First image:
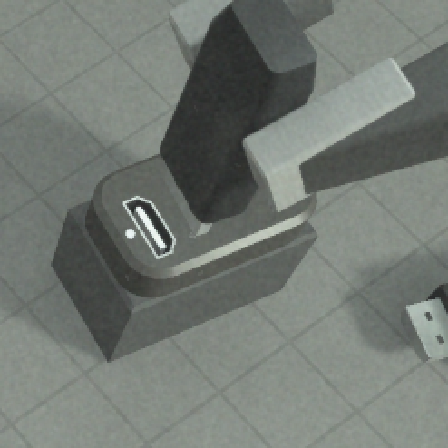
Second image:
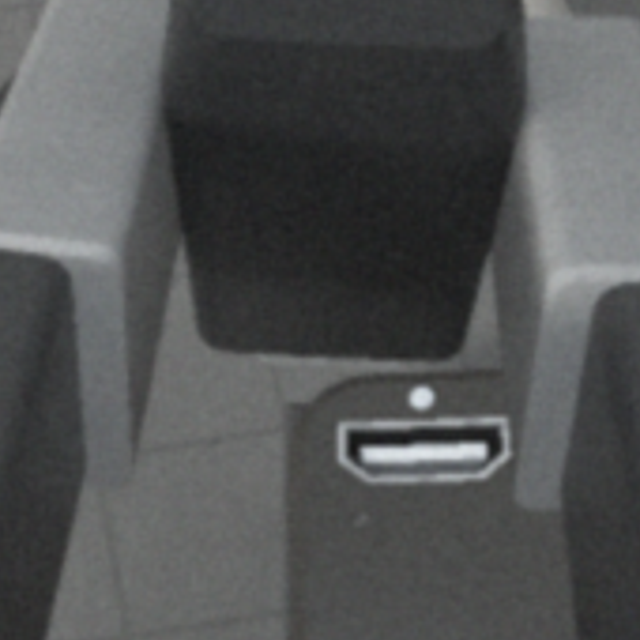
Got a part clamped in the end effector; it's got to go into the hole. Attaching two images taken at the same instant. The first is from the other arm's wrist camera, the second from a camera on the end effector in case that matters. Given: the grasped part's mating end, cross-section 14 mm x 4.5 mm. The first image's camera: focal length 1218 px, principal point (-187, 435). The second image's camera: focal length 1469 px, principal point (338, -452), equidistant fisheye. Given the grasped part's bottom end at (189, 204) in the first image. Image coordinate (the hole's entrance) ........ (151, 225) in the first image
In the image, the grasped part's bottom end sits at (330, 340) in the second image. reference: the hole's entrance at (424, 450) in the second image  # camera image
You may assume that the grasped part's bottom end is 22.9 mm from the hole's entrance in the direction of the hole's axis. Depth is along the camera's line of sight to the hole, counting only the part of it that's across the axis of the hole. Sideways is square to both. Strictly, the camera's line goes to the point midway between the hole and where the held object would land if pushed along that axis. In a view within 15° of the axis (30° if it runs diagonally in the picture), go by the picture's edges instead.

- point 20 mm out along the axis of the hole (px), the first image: (174, 173)
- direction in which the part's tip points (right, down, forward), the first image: [0.03, 0.37, 0.93]
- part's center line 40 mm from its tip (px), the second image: (343, 84)
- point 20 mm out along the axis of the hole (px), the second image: (442, 379)
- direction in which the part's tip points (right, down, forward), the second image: [-0.02, 0.79, 0.61]
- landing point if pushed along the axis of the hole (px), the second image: (326, 427)
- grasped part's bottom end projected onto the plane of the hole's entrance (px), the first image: (161, 262)
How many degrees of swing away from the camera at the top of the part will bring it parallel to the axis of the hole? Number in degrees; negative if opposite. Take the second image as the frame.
0
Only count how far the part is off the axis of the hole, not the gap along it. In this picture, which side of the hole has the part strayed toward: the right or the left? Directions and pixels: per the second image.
It has strayed toward the left.
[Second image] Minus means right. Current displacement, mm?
9 mm
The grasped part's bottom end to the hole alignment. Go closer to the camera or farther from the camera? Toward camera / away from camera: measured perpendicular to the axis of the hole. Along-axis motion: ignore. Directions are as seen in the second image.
closer
